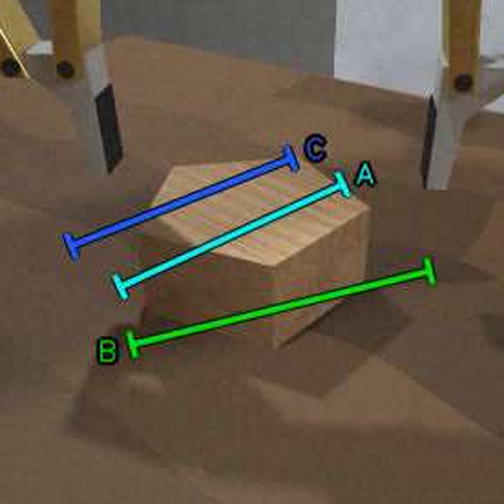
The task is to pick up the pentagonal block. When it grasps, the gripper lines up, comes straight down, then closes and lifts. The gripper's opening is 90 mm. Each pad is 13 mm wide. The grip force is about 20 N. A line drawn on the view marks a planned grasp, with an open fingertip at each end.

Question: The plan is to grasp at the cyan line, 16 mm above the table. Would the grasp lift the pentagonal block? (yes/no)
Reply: yes
